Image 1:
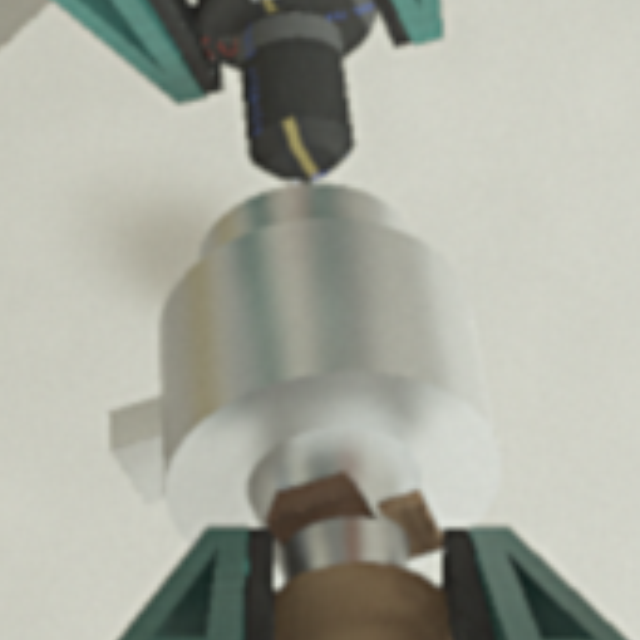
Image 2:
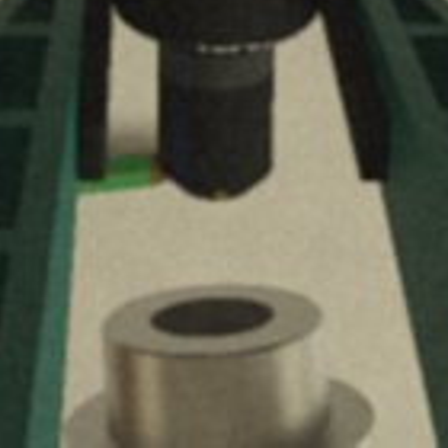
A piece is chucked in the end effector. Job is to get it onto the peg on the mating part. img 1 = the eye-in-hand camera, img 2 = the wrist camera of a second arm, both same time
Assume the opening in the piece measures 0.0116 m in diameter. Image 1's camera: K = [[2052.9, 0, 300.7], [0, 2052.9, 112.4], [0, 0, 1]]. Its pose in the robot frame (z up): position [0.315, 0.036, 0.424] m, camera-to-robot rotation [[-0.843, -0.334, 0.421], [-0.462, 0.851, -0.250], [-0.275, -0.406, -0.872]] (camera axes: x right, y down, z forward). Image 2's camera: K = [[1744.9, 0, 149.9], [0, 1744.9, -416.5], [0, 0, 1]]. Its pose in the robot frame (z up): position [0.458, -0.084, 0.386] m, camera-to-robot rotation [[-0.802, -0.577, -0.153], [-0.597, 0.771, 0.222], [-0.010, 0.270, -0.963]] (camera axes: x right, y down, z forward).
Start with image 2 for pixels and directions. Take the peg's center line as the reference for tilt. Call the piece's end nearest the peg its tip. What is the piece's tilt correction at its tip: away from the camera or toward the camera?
The tip needs 14° toward the camera.
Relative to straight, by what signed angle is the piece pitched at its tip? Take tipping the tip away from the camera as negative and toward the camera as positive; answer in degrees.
-14°
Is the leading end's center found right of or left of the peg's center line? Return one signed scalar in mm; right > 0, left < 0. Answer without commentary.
0
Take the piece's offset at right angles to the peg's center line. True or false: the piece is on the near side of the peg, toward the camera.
True
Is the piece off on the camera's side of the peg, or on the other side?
the camera's side
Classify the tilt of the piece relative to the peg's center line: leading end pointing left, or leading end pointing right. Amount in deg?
Left, 4°
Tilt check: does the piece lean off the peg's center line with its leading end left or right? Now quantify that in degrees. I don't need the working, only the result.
Left, 4°
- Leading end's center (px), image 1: (305, 260)
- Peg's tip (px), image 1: (303, 164)
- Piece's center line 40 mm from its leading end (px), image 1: (351, 619)
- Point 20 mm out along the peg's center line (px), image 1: (324, 346)
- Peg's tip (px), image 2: (215, 182)
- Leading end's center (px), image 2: (212, 316)
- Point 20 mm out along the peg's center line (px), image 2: (214, 382)
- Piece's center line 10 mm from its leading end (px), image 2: (219, 430)
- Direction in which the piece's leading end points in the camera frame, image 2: [-0.06, -0.99, 0.10]
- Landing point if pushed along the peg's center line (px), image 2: (212, 195)
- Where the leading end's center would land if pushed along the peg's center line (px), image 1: (293, 153)
